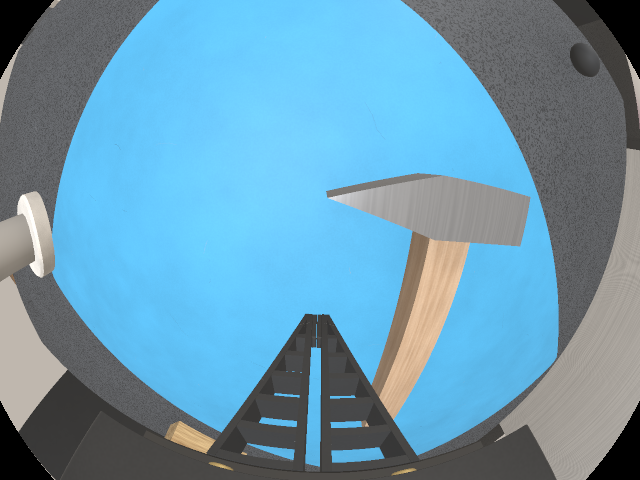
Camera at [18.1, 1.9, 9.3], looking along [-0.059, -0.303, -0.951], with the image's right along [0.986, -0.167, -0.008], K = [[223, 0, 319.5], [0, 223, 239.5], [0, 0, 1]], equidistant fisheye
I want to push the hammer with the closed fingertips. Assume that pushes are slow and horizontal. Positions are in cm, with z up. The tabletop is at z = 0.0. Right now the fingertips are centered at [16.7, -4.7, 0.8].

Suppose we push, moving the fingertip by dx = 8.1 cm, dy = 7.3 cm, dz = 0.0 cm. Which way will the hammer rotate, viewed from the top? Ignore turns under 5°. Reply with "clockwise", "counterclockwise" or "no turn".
clockwise
